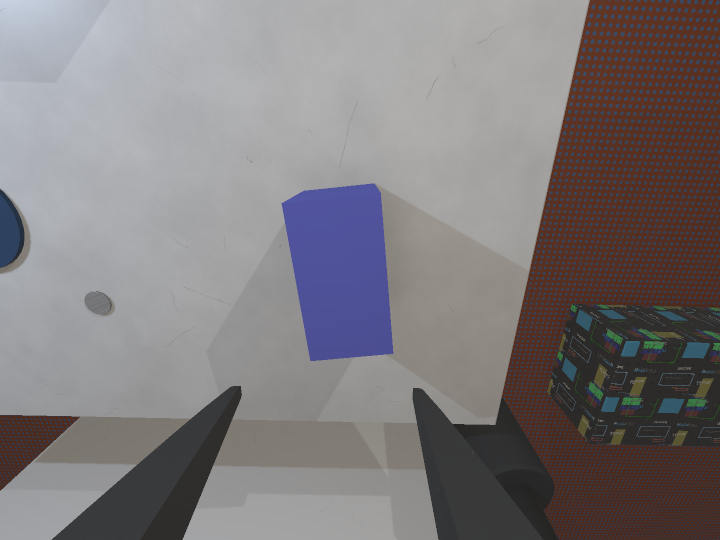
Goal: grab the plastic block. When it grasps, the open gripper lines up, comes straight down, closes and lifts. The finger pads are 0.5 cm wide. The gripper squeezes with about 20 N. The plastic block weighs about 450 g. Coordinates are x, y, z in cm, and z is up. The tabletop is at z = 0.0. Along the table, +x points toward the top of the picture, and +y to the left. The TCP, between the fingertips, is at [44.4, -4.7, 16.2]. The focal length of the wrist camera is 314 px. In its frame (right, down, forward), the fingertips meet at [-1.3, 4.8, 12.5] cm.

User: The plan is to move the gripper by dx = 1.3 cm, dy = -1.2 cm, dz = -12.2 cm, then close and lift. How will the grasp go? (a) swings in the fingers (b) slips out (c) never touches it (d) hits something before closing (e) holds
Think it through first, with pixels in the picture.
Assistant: Open fingertips: [312, 263] and [403, 264]
Their height above the table: 4.0 cm
Way in: a finger hits the plastic block at [304, 284].
Answer: d
